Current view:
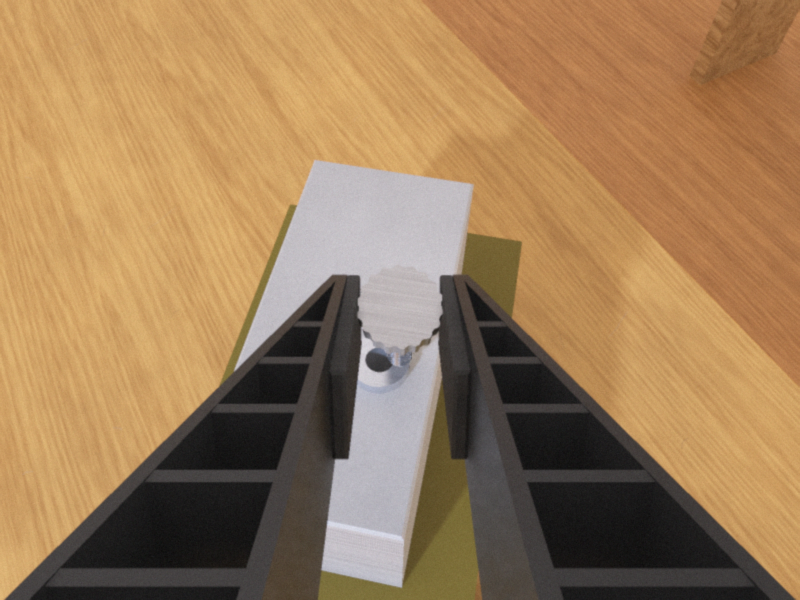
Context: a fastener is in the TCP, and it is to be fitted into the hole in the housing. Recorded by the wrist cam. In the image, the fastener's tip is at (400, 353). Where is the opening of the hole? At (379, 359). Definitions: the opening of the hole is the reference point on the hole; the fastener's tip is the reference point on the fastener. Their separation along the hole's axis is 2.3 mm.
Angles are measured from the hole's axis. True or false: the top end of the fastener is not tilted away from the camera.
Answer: True

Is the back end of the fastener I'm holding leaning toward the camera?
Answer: Yes.

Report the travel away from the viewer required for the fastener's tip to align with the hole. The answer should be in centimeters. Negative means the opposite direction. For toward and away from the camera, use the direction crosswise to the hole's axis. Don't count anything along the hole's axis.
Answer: -0.01

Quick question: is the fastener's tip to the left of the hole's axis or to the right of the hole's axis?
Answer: right

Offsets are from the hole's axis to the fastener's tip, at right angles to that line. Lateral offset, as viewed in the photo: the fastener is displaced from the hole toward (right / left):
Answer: Right
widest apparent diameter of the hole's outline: 29 px
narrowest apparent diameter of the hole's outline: 25 px
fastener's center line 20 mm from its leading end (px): (400, 334)
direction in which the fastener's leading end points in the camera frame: [0.00, 0.26, 0.96]
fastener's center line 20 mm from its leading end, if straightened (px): (400, 304)
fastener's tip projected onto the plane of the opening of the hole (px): (399, 359)
